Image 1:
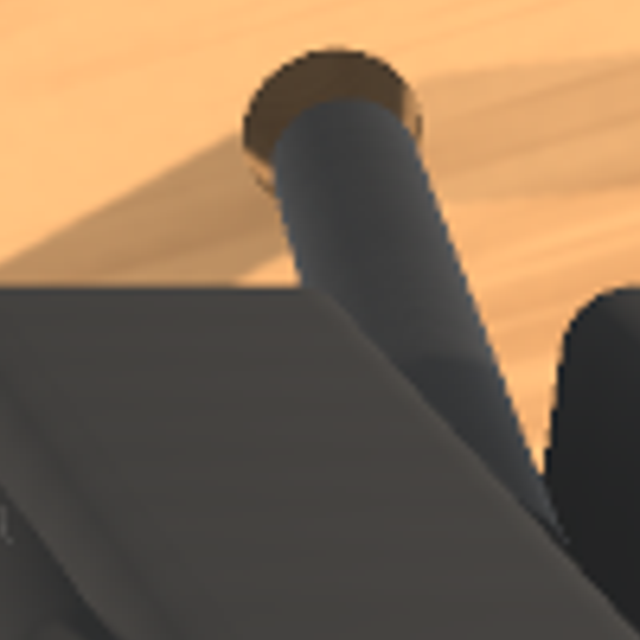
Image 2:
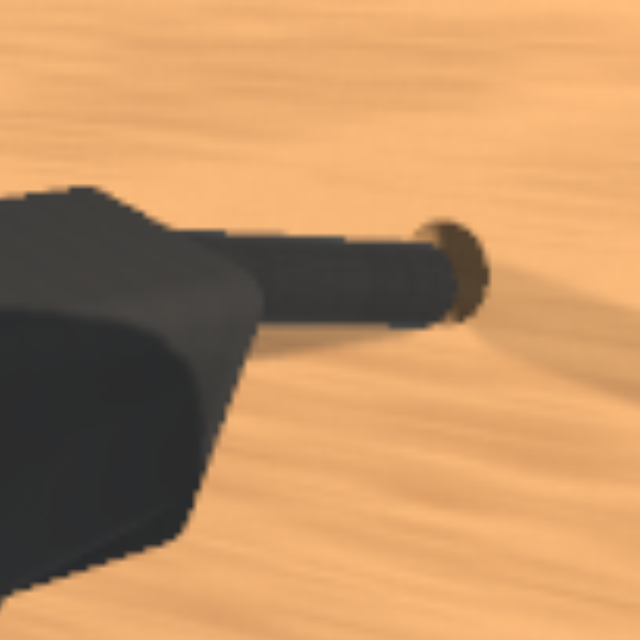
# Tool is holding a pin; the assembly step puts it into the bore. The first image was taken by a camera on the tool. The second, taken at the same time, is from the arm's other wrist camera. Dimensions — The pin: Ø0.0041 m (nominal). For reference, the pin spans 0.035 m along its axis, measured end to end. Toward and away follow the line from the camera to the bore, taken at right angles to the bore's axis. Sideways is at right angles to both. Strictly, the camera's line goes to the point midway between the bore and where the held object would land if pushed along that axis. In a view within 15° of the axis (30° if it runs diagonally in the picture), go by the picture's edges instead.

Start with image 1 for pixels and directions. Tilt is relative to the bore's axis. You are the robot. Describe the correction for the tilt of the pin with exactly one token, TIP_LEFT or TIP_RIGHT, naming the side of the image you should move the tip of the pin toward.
TIP_LEFT
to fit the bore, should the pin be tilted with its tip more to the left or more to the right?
left
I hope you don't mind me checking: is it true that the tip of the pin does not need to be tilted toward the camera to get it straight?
No
